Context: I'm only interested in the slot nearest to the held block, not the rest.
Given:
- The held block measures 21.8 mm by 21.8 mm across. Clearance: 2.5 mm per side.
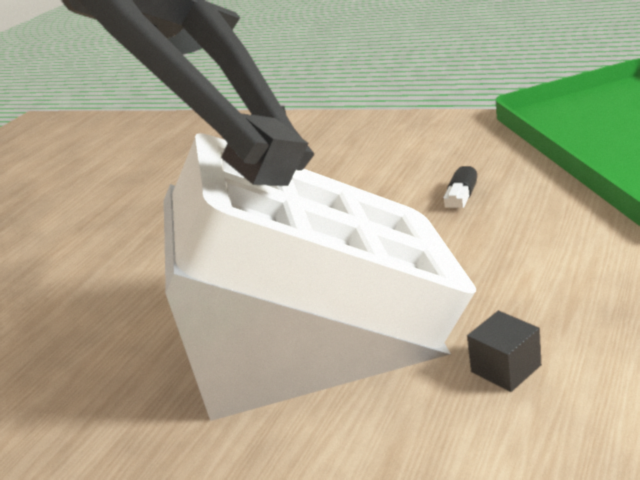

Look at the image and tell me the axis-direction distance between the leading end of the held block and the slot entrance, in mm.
10.9 mm

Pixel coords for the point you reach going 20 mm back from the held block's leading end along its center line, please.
(273, 130)

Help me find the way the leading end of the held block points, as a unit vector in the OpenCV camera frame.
[-0.42, 0.83, 0.36]

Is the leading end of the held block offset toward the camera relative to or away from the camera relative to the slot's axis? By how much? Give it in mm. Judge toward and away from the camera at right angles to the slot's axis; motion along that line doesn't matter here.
away, 1.0 mm

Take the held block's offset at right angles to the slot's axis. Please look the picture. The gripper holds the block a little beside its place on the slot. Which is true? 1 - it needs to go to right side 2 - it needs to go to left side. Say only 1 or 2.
1

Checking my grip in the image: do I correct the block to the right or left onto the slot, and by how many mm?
Right, 7.2 mm

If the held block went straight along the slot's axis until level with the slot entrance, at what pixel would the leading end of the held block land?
(244, 194)

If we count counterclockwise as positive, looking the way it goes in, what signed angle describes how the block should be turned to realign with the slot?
-35°

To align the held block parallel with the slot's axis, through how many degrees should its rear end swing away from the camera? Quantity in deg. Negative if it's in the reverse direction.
0

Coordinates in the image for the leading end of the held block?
(254, 172)

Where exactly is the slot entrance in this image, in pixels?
(260, 202)

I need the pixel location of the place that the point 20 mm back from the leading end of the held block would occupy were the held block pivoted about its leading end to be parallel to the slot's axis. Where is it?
(273, 130)
